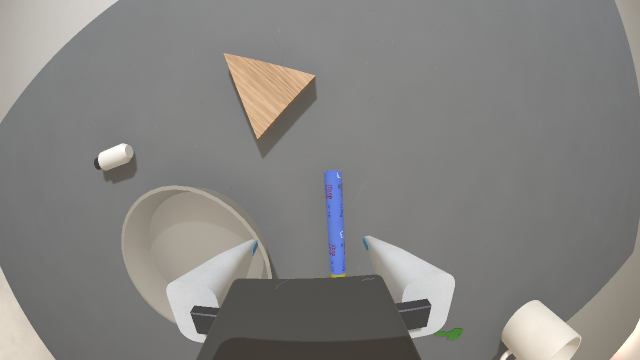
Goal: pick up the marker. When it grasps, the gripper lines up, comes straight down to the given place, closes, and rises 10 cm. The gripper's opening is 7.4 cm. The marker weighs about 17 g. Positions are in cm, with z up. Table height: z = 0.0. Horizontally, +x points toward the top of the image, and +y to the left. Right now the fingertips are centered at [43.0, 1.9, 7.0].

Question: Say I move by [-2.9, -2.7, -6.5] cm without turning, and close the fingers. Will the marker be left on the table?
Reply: No
